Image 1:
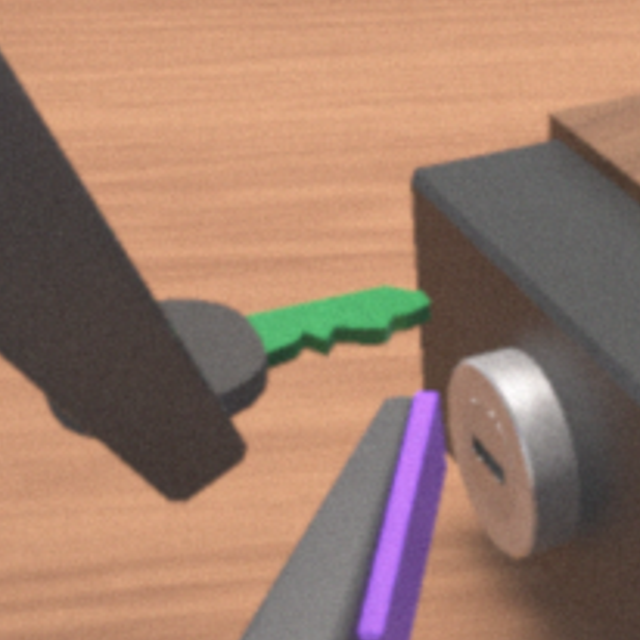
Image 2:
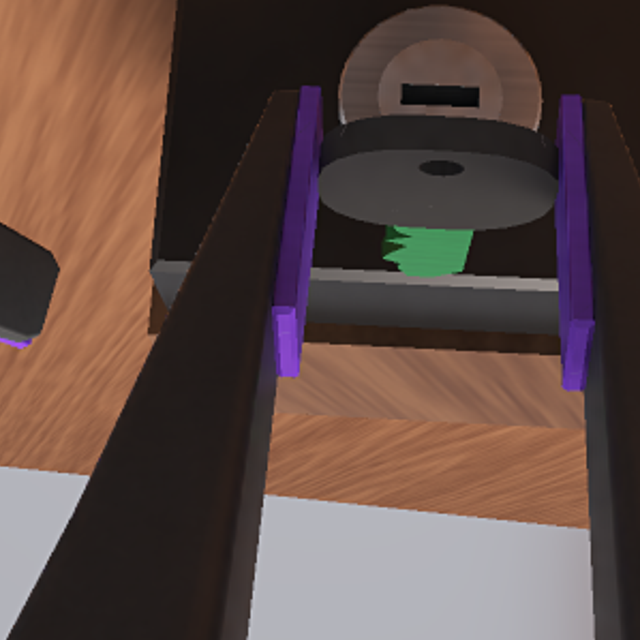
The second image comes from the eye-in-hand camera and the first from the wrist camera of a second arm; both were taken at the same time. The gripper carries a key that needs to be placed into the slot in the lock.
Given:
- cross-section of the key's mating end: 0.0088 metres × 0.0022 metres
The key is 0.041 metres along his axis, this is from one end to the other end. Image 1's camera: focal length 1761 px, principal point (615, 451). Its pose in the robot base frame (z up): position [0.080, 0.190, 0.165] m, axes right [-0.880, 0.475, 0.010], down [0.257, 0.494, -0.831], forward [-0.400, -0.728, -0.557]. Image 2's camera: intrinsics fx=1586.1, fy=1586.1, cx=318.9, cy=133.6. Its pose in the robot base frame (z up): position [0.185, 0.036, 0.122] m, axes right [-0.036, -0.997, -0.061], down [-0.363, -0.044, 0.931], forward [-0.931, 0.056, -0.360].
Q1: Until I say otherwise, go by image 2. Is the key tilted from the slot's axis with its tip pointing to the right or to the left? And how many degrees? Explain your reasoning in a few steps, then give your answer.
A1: Tip at (420, 266)
30 mm back along its center line: (437, 174)
If it were straight, that would be at (427, 174)
The difference has a component of 9.9 px to the right
At about 10.91 px/mm, that's 9.9 / 10.91 = 0.9 mm
Its tail end leans asin(0.9 / 30) = 2° that way, so its tip points to the left
Final answer: 2° left
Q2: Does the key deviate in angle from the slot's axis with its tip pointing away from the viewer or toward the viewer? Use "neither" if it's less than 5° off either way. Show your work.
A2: If it were straight, the key would be seen about 17° from end-on
It's seen about 17° from end-on
Its tail end leans 17 - 17 = 0°
Final answer: neither
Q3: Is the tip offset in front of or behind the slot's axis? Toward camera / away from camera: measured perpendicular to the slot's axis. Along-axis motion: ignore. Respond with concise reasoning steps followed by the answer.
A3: Image 2: tip at (420, 266), slot at (440, 95)
Image 1: tip at (426, 305), slot at (488, 459)
Let g be the gap along the axis, d the offset away from image 2's camera, and s the offset to the right in image 2
s ≈ -0.6 mm
In image 2 it looks -18.9 mm out along the axis: 0.39 g + 0.92 d = -18.9
In image 1 it looks 1.9 mm out along the axis: 0.94 g + 0.21 d + 0.26 s = 1.9
Solving: g = 7.5 mm, d = -23.7 mm
Final answer: In front
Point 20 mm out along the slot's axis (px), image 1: (328, 505)
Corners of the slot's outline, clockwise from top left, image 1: (471, 431), (505, 470), (505, 489), (472, 450)
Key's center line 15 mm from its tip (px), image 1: (292, 335)
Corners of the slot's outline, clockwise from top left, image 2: (401, 83), (479, 86), (479, 107), (400, 104)
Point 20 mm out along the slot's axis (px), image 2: (446, 23)
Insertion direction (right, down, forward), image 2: [0.04, 0.36, 0.93]
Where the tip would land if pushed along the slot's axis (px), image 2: (418, 285)
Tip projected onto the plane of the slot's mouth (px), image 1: (488, 290)
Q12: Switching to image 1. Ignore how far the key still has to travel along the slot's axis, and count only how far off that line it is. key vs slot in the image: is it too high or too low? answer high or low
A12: high
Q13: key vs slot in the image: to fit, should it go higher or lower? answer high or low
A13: low
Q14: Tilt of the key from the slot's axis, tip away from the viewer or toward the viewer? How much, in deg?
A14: 1° toward
